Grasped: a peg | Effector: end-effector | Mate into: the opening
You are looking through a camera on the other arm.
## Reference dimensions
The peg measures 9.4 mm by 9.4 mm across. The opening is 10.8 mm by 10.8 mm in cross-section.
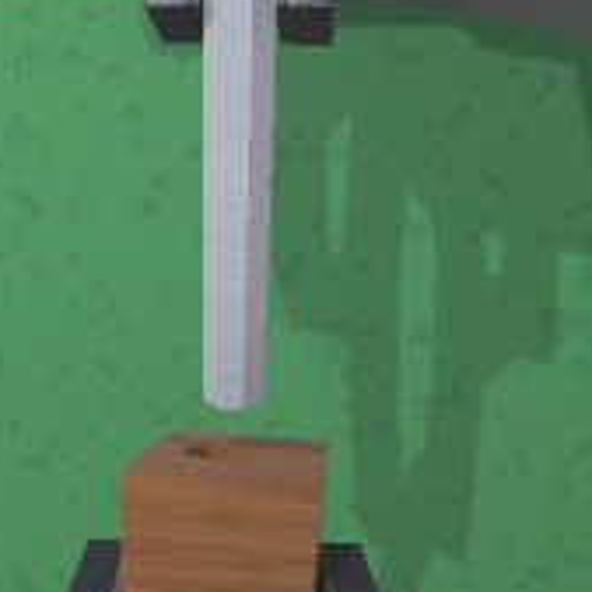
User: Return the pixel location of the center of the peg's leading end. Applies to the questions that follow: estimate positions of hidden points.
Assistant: (234, 395)
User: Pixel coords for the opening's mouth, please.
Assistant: (217, 452)
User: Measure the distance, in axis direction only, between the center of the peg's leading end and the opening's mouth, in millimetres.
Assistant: 9
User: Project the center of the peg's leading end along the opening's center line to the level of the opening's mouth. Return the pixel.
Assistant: (231, 451)
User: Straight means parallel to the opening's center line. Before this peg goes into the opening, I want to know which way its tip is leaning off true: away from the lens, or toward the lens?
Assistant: Away from the lens
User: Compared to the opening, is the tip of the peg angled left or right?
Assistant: Right.
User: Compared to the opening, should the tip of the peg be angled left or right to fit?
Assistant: Left.
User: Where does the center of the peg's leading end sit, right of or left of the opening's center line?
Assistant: Right
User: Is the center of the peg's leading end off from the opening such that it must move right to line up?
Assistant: No
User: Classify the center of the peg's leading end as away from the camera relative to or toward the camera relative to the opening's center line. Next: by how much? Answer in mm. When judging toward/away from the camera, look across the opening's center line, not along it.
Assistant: Can't tell exactly from this view: probably between 2 mm toward and 11 mm away. I'd look again from closer, or from another side.
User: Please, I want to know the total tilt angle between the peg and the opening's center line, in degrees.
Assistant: 21
